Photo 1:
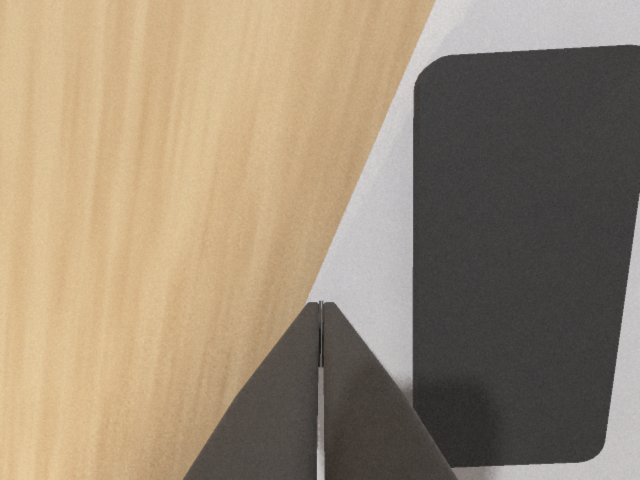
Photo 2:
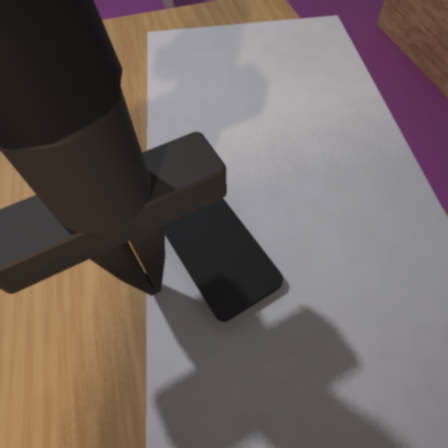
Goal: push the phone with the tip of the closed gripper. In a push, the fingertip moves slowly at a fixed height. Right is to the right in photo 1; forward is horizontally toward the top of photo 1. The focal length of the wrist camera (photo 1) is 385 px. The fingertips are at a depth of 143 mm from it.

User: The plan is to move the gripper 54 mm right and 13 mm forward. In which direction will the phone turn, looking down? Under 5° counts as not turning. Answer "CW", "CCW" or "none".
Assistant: none
